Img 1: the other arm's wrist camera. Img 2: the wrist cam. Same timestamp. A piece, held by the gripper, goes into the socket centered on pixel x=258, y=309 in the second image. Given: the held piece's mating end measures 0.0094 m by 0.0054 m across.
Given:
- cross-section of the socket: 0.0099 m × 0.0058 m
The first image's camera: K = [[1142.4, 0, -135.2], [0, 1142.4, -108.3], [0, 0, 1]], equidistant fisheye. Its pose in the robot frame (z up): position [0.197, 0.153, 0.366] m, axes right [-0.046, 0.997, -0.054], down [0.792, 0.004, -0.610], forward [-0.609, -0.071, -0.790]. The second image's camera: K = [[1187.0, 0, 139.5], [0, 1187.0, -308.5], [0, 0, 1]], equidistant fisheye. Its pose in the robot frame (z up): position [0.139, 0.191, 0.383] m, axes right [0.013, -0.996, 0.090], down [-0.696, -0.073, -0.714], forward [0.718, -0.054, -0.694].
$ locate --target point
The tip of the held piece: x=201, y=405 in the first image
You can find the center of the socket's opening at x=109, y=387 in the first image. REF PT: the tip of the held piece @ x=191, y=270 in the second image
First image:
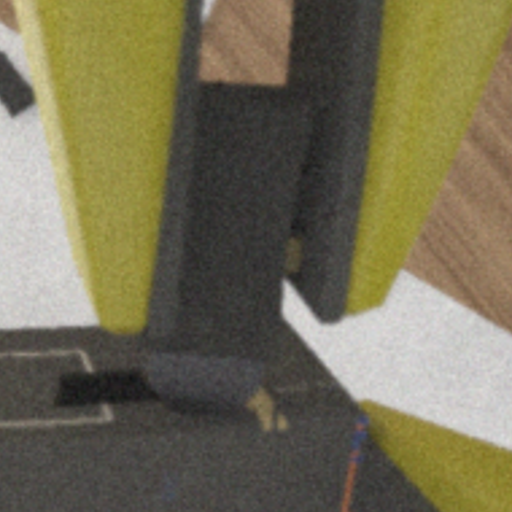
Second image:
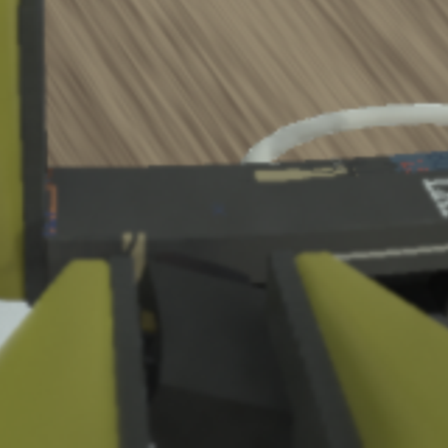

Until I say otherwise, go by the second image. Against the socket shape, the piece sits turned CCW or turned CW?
CW
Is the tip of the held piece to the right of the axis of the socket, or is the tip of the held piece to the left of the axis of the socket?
left
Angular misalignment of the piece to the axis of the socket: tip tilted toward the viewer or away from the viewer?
away
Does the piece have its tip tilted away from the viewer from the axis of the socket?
yes
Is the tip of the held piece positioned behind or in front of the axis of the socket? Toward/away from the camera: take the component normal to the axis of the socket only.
in front
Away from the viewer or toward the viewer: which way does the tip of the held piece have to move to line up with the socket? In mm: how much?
away, 6.9 mm
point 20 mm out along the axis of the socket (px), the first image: x=122, y=179
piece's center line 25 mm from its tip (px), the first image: x=233, y=137
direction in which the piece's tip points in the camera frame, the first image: [-0.01, 0.99, 0.12]
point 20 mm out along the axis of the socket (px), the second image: x=289, y=426
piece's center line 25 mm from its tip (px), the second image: x=216, y=405
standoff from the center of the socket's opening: 0.5 mm
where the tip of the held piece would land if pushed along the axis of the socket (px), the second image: x=191, y=268
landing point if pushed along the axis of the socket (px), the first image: x=200, y=410
